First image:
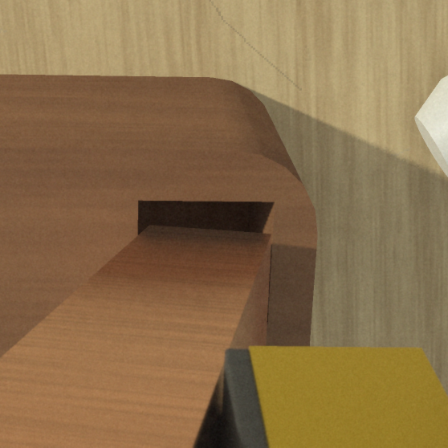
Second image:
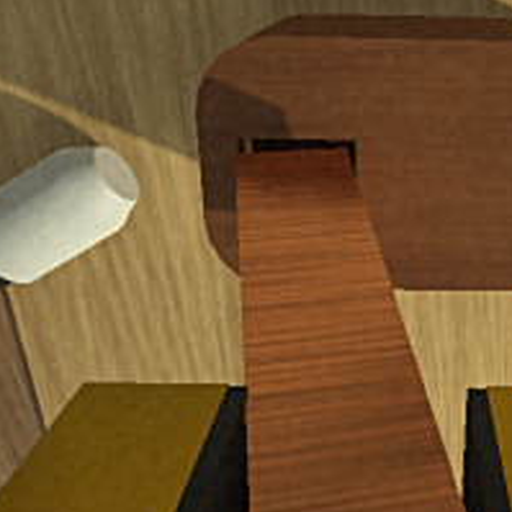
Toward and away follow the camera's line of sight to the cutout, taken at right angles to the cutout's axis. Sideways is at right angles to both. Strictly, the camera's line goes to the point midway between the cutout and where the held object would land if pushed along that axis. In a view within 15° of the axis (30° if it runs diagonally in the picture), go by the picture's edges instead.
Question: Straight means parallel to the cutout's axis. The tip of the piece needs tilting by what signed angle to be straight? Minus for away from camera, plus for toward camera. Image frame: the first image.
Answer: +13.4°
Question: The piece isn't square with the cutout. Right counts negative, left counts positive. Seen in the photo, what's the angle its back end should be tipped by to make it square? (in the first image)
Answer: -9.8°
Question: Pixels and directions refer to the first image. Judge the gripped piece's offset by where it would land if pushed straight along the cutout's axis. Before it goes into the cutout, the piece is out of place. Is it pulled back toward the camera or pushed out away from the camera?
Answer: Pushed out
